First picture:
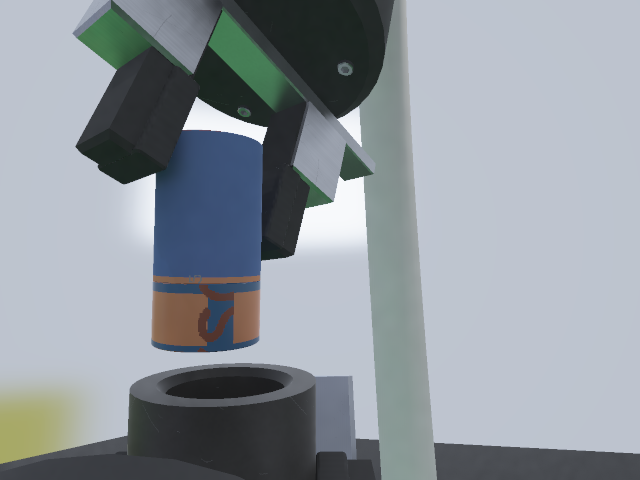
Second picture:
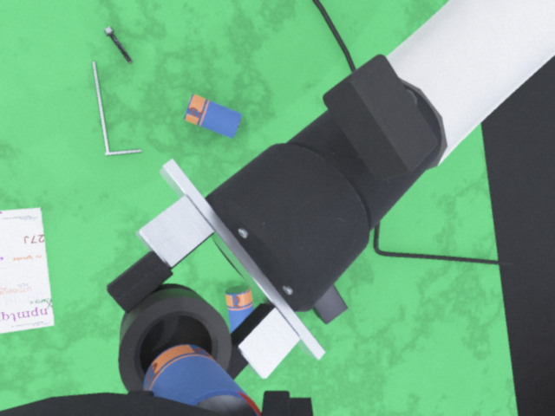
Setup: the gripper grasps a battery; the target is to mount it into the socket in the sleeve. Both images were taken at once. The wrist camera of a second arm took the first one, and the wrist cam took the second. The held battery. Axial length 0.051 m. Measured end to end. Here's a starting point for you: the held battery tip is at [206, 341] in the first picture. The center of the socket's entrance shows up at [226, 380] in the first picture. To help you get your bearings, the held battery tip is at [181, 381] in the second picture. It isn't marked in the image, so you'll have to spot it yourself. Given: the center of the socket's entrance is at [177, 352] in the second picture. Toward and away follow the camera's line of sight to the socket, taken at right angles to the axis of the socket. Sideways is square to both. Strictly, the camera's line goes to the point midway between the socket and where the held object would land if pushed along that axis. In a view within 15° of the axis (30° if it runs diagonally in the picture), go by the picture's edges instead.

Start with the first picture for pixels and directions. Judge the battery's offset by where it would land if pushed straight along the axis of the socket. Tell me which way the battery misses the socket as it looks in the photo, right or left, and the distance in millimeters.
Left, 5 millimeters
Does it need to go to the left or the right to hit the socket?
right
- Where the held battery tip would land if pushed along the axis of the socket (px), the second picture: [178, 373]
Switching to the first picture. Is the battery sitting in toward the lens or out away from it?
out
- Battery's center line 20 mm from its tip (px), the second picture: [192, 401]
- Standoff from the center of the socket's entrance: 0.8 cm
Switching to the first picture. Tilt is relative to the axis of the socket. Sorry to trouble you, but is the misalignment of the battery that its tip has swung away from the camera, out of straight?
Yes
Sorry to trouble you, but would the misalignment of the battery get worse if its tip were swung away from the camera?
Yes
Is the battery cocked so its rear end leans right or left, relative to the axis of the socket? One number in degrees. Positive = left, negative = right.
0
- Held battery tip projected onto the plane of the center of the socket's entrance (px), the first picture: [206, 376]
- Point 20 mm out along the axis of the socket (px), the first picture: [228, 295]
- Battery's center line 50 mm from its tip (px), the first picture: [211, 143]
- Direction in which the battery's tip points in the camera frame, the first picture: [-0.01, 1.00, -0.04]
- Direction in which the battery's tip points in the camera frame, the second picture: [-0.40, 0.11, 0.91]
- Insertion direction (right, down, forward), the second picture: [-0.37, 0.07, 0.93]
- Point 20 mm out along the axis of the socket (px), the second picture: [185, 370]
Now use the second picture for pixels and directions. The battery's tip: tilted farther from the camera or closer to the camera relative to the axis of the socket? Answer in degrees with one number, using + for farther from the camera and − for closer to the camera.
2
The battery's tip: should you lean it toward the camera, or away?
toward
